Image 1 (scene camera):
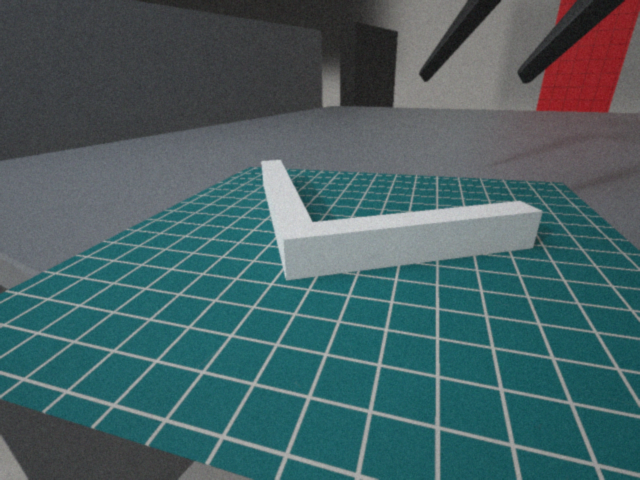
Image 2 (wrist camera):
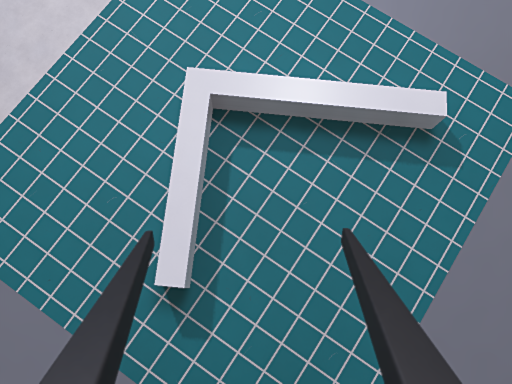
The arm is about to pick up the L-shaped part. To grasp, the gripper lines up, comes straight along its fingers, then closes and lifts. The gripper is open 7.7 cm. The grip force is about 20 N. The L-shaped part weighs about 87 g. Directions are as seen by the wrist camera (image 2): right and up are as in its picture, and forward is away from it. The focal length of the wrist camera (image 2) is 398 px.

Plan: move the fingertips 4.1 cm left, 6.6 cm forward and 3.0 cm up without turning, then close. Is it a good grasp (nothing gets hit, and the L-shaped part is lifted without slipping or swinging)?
No.
